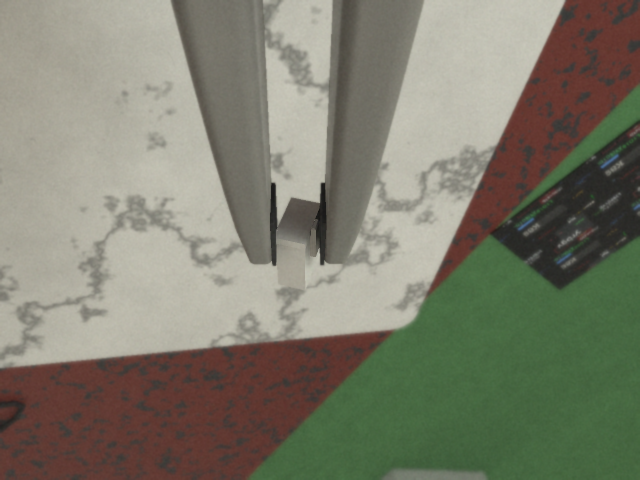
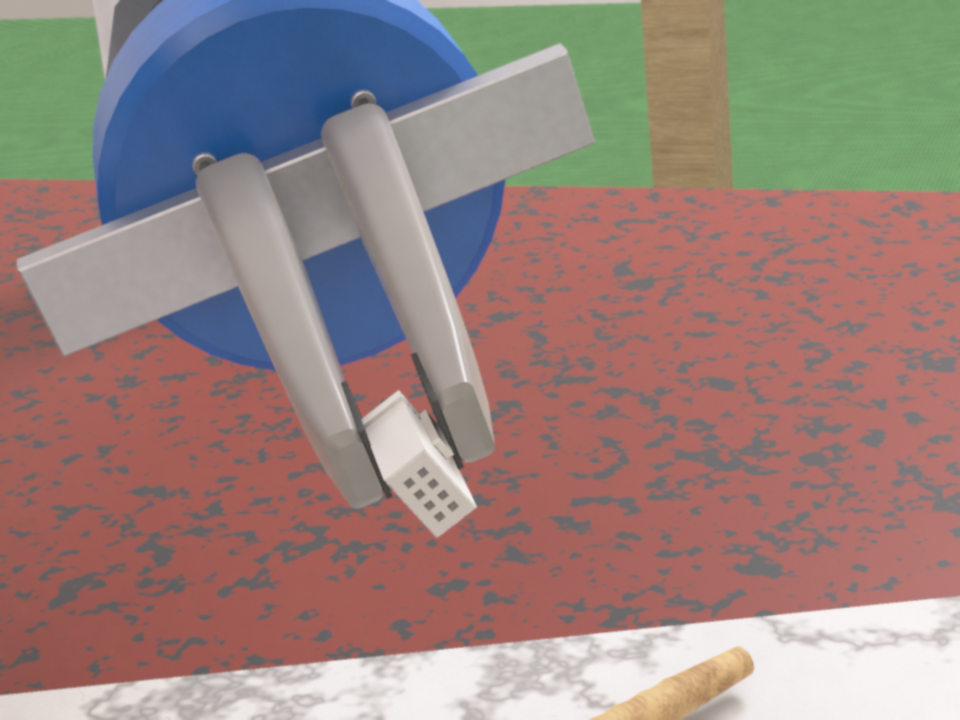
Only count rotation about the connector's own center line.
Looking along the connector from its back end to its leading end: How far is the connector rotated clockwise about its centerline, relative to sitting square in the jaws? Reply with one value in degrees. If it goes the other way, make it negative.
+17
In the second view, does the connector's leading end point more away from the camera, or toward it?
toward
